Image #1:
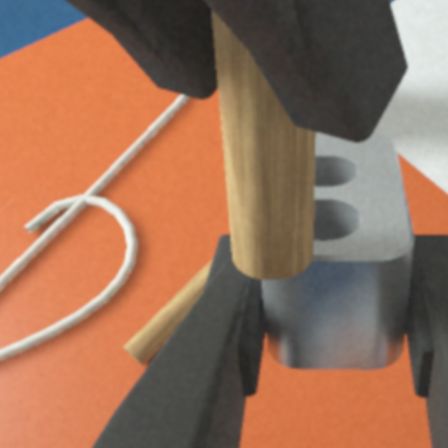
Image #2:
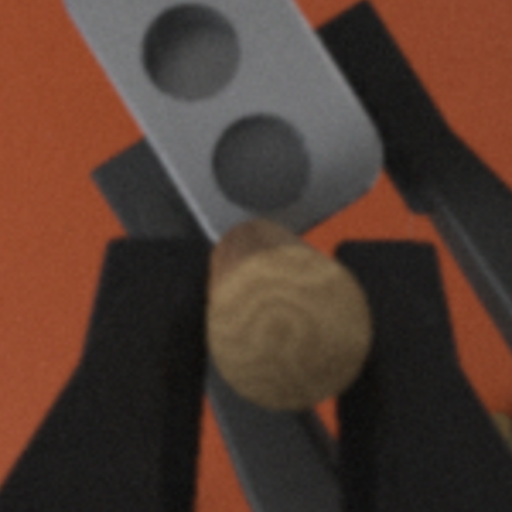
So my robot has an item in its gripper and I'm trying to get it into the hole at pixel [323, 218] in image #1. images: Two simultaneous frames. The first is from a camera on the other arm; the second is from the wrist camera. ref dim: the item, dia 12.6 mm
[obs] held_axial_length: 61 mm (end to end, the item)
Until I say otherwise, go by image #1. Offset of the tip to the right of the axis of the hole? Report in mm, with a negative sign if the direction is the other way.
-8.5
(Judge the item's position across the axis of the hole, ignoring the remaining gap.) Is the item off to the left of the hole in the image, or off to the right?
It's off to the left.
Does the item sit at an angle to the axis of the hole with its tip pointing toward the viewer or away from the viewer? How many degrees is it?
Away, 2.4°
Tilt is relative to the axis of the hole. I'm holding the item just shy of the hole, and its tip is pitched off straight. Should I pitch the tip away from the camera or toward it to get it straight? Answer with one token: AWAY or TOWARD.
TOWARD
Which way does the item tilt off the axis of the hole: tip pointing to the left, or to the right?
Left
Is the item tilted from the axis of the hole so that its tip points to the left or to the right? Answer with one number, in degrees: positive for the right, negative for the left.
-2.0
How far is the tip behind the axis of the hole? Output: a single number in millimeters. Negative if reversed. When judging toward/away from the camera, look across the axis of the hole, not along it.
-10.7
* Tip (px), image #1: [273, 253]
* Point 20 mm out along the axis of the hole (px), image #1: [322, 111]
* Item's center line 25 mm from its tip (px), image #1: [268, 104]
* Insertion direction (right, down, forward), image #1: [0.01, 0.85, 0.53]
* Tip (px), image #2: [258, 266]
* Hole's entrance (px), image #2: [261, 163]
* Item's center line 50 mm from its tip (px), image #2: [281, 311]
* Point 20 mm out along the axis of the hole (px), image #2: [259, 158]
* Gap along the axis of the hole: 1.0 mm
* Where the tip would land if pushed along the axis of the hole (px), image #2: [258, 266]
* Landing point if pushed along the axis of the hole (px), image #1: [273, 258]
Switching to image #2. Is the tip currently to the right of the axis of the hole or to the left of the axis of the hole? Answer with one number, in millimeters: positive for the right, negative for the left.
-0.4
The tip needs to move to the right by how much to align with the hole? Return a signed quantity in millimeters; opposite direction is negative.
0.4
